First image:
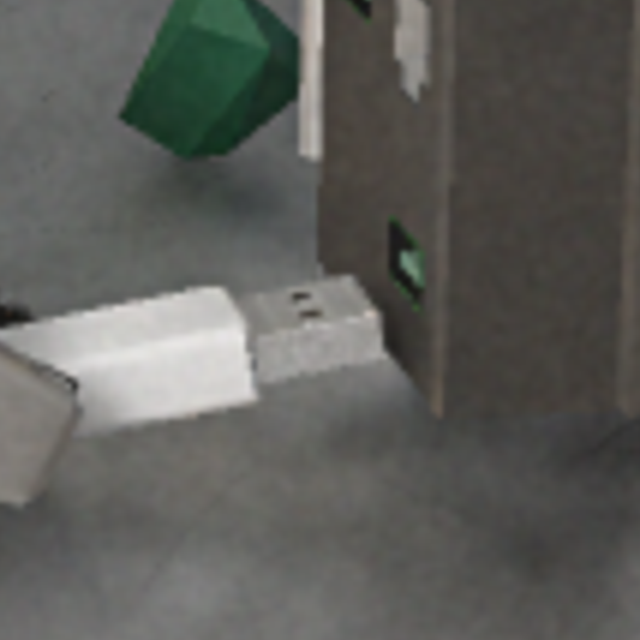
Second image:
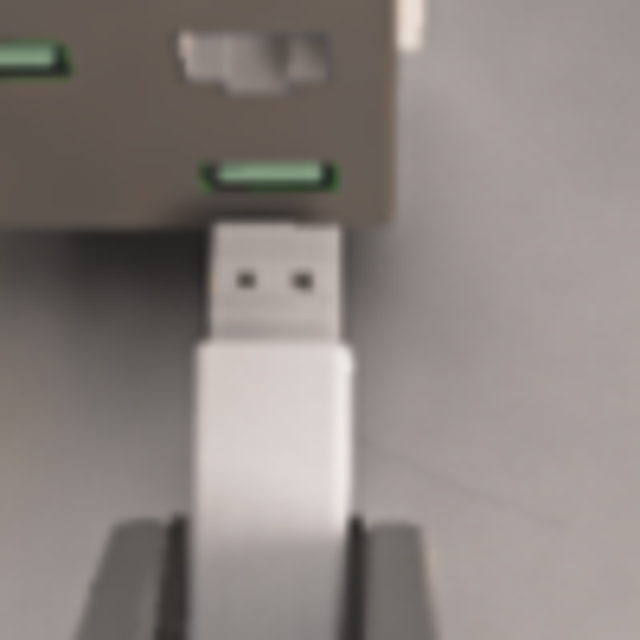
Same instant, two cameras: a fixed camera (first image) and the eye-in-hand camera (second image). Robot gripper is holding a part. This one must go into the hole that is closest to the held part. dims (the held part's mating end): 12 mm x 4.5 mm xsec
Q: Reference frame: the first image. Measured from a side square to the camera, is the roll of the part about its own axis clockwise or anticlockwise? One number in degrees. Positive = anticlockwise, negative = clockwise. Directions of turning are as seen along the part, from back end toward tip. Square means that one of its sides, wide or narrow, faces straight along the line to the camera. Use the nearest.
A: -19
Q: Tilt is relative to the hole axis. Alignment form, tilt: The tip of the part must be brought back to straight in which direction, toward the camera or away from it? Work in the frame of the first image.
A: The tip must be brought back 3° away from the camera.
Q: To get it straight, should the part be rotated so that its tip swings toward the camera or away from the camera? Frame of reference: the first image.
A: Away from the camera
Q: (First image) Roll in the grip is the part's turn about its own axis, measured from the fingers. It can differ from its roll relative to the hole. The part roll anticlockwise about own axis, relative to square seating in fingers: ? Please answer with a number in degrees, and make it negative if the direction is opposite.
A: 0
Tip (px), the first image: (370, 316)
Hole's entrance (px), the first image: (405, 262)
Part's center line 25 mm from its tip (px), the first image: (99, 371)
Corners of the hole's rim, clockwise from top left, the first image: (390, 215), (423, 254), (421, 311), (388, 271)
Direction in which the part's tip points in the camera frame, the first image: [0.98, -0.20, 0.04]
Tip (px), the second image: (277, 230)
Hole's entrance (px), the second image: (269, 177)
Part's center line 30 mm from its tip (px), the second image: (269, 538)
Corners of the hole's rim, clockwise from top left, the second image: (200, 164), (336, 163), (337, 190), (205, 190)
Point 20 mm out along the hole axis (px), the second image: (263, 371)
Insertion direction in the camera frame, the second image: [0.00, -0.92, 0.38]
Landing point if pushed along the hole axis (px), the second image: (278, 200)
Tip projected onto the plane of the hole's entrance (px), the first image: (405, 314)
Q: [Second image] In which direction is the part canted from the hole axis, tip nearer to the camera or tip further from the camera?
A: Nearer
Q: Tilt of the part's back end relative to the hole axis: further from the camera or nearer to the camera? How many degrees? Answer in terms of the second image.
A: Further, 9°
